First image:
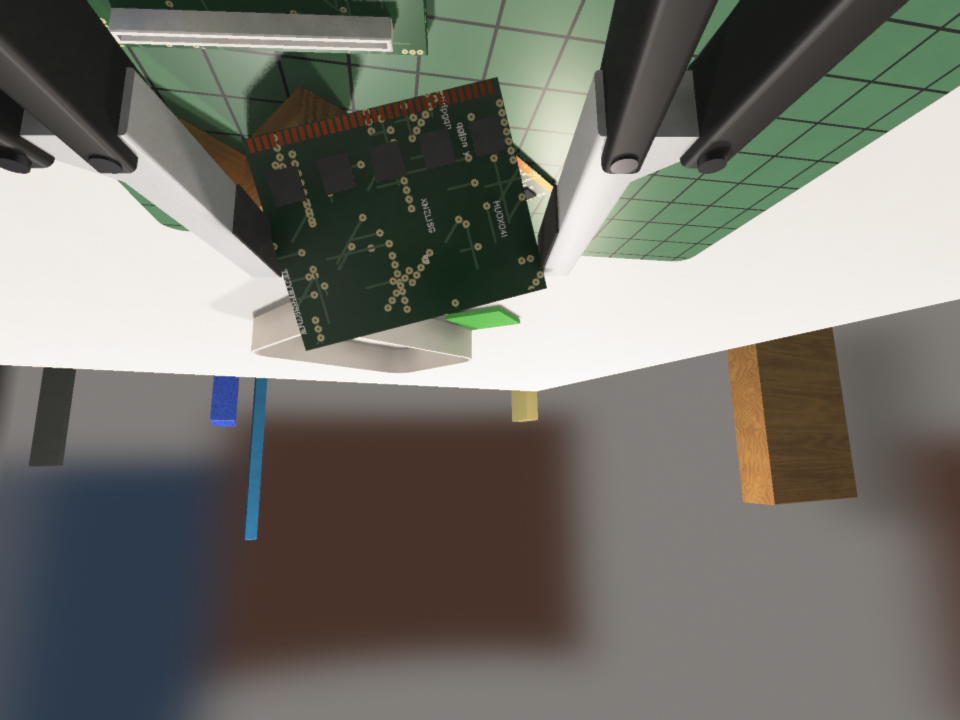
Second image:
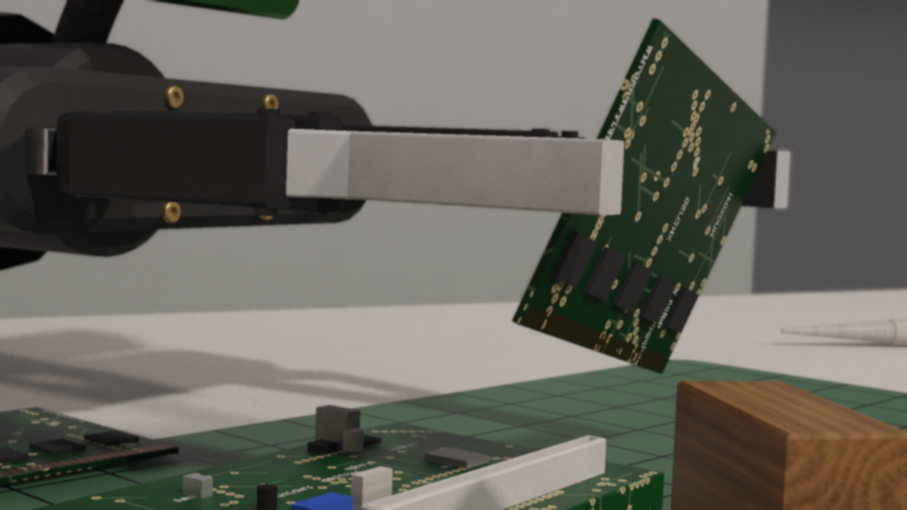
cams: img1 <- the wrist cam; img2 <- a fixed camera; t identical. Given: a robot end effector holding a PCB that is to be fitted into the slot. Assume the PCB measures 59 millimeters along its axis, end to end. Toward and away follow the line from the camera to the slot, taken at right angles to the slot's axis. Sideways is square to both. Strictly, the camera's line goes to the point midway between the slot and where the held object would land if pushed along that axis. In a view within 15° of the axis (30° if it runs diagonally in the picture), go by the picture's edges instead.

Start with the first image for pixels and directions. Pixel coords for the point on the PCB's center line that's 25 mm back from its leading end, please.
(395,201)

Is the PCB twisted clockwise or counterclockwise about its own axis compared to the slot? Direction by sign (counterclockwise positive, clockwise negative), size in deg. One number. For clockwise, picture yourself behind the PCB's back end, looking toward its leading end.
1.7

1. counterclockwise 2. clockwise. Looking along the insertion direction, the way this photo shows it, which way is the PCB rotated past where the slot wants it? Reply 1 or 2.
1

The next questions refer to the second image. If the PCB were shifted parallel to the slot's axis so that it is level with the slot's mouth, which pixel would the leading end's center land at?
(590,442)

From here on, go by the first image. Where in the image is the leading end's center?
(370,108)

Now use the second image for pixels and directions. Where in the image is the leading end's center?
(594,351)

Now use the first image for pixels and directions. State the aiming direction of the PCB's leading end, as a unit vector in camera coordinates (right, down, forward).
[-0.25, -0.96, -0.13]

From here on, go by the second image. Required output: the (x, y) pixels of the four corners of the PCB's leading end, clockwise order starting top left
(514,322), (653,370), (659,373), (521,326)

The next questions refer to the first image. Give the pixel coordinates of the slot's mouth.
(254,41)

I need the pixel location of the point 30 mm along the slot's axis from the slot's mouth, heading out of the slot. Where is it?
(246,142)

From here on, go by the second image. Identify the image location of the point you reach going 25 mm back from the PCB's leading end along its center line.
(648,236)

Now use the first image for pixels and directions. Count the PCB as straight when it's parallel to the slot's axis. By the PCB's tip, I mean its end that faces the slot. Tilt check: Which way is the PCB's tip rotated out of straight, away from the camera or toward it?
The tip is rotated 12.5° toward the camera.

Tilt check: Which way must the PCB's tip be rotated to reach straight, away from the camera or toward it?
The tip must be rotated 12.5° away from the camera.

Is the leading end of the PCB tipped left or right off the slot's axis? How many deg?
19.2° left

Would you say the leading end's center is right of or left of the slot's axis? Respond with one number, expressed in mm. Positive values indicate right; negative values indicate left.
30.3

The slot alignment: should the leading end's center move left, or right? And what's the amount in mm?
30.3 mm left

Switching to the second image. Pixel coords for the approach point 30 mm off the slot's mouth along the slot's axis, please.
(505,302)

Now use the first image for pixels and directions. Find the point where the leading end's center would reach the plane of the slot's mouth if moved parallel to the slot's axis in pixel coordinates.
(372,50)

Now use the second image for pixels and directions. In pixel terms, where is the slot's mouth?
(498,467)

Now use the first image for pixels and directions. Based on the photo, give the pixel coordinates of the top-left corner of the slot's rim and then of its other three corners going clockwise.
(120,34), (382,43), (383,48), (124,40)
